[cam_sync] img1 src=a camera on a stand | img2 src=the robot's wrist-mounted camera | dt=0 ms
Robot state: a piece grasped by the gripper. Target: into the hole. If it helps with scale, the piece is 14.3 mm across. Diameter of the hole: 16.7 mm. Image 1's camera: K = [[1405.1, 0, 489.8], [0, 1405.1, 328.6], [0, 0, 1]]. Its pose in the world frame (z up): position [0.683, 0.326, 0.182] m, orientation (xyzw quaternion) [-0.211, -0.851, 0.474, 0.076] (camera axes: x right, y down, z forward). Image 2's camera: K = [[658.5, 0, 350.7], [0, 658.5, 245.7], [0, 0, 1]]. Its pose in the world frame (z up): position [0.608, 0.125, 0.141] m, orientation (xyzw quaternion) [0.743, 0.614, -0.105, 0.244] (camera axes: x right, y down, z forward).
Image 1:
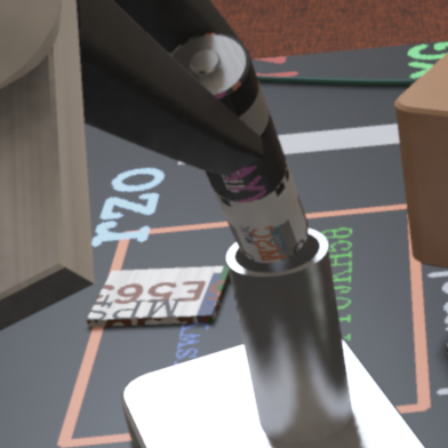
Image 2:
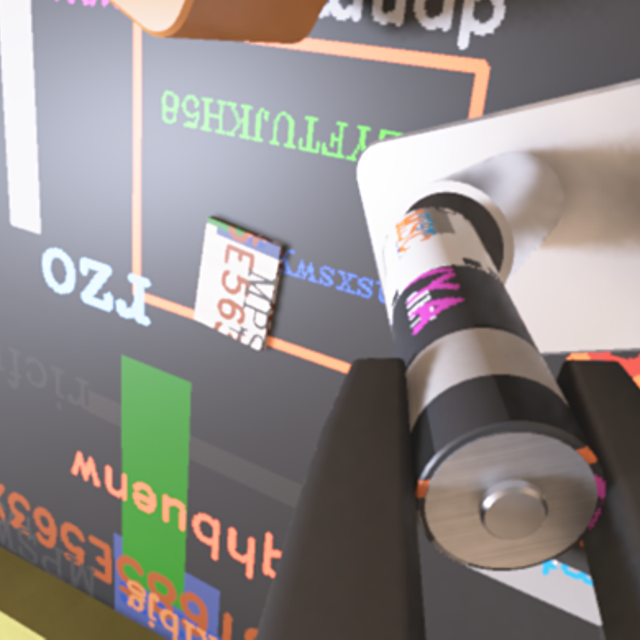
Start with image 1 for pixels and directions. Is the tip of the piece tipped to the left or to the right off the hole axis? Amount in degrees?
7 deg right
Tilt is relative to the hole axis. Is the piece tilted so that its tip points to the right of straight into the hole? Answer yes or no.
yes
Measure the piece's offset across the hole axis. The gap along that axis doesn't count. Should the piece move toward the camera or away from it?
toward
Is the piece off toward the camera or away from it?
away
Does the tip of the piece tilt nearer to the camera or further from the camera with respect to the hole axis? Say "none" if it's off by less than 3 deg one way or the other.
Further
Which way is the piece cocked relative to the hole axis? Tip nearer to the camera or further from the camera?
Further
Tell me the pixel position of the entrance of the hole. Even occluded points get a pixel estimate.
(277, 250)
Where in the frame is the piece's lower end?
(272, 232)
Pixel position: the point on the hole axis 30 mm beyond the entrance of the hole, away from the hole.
(252, 107)
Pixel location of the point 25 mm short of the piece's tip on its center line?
(242, 156)
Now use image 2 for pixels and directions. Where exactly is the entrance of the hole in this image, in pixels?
(448, 246)
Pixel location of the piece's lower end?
(430, 252)
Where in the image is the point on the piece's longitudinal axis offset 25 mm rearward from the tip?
(458, 338)
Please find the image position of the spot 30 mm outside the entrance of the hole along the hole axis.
(358, 311)
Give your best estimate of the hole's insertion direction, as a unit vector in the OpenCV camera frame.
[0.46, -0.23, 0.86]
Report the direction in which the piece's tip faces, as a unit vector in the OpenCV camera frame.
[-0.01, -0.37, 0.93]
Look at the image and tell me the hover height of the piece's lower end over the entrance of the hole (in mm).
3.2
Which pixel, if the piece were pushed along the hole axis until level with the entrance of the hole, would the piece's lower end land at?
(438, 247)
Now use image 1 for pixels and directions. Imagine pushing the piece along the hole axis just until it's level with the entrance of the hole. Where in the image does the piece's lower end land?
(275, 247)
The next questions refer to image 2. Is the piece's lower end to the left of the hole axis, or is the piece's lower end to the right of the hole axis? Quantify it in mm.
1.5 mm left
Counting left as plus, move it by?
-1.5 mm
